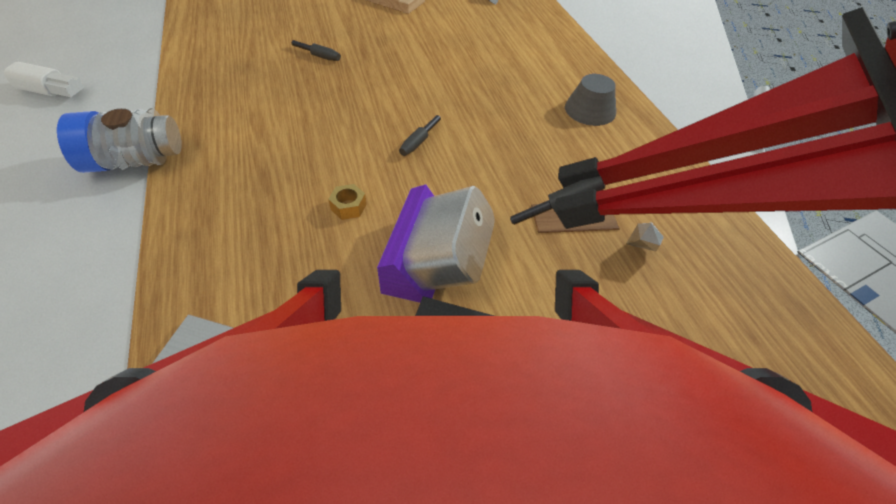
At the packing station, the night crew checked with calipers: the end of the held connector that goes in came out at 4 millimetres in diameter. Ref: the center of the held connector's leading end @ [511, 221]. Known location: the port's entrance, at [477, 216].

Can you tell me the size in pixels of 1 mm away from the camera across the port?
1.1

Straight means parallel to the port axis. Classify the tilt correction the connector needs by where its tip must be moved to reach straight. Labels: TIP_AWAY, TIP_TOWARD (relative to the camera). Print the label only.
TIP_AWAY

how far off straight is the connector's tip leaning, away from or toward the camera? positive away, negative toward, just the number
-10°

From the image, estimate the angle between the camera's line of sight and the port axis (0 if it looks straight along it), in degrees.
63°

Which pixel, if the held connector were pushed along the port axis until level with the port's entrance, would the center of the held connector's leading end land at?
[475, 228]

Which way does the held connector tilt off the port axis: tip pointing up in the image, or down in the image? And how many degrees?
Down, 11°

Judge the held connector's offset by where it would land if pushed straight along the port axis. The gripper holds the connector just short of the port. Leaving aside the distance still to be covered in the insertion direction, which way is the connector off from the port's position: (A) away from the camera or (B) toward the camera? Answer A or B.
B

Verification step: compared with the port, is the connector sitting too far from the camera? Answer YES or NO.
NO

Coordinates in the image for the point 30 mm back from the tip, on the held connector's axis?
[580, 191]
